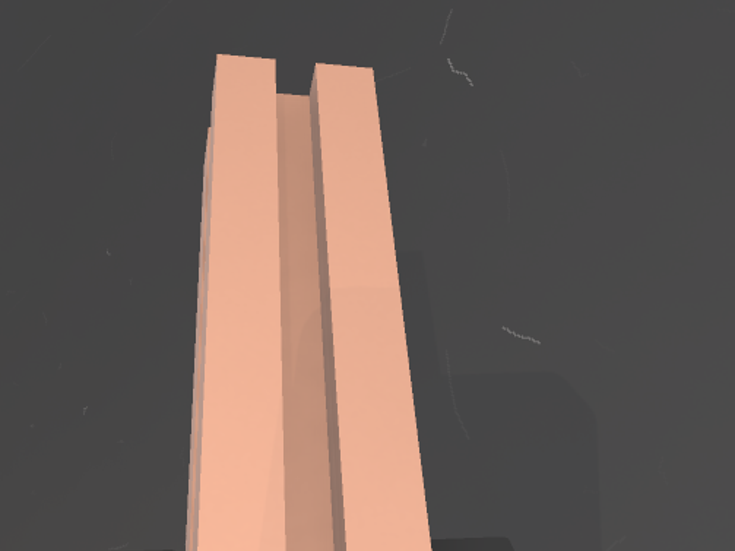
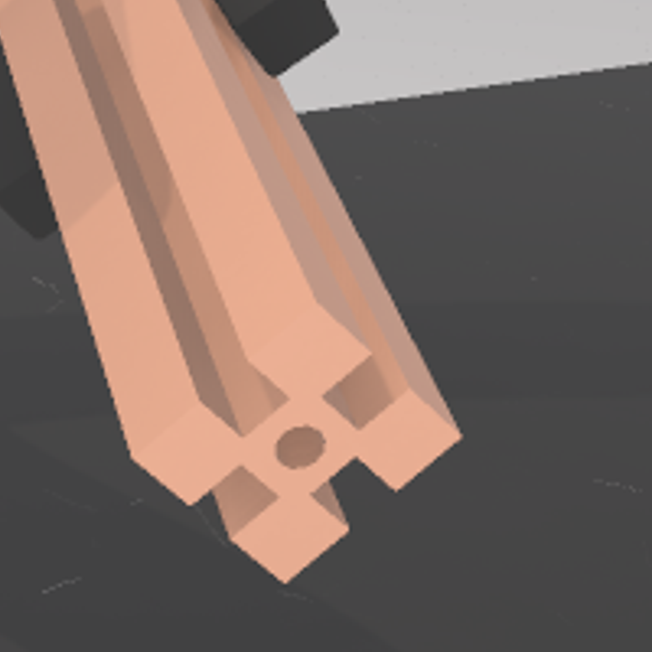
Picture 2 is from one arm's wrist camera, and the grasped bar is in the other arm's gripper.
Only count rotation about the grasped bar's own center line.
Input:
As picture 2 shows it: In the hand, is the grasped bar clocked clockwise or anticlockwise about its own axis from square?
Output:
anticlockwise
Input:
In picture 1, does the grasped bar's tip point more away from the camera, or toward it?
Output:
away
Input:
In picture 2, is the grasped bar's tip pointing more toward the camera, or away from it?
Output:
toward
